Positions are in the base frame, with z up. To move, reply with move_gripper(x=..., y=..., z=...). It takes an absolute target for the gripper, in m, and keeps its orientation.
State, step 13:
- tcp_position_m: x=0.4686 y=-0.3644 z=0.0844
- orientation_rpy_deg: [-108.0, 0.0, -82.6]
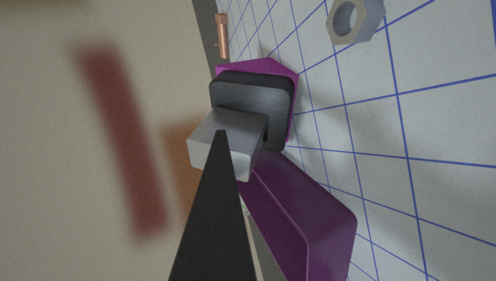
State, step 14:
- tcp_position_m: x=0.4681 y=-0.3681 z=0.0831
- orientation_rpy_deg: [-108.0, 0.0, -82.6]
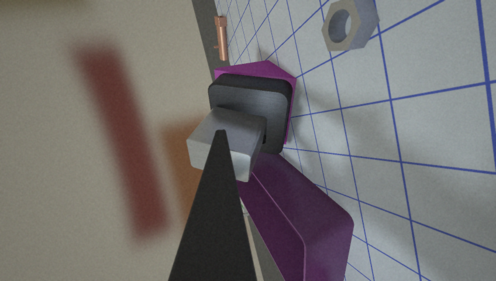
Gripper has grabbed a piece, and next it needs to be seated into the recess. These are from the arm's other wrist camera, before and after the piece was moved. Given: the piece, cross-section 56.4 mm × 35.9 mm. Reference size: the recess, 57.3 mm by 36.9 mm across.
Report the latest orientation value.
[-108.0, 0.0, -82.6]
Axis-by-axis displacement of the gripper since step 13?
x=-0.0005 y=-0.0037 z=-0.0013
